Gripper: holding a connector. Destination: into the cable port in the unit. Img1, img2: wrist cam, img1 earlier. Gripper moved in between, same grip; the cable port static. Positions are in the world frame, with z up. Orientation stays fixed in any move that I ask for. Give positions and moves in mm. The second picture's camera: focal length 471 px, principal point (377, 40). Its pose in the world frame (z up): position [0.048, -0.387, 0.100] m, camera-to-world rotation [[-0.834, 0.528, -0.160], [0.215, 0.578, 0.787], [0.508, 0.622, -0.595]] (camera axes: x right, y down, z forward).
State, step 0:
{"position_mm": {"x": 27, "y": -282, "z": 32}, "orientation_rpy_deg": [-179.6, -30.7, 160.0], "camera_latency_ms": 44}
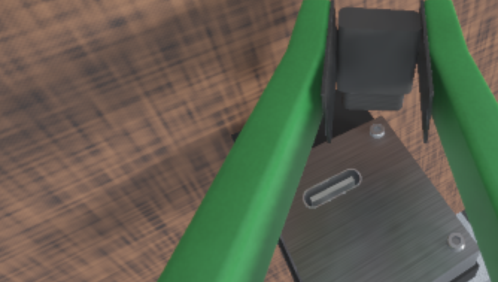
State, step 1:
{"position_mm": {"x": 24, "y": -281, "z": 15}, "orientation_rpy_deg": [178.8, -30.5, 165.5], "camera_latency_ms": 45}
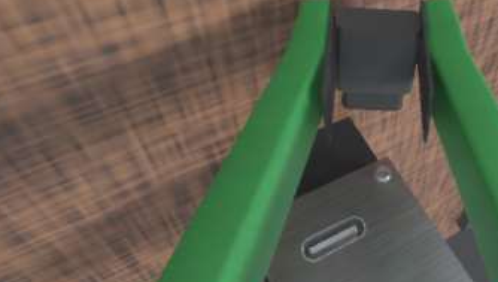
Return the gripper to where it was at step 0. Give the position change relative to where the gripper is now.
{"x": 3, "y": -1, "z": 17}

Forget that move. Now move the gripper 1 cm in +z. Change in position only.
{"x": 0, "y": 0, "z": 10}
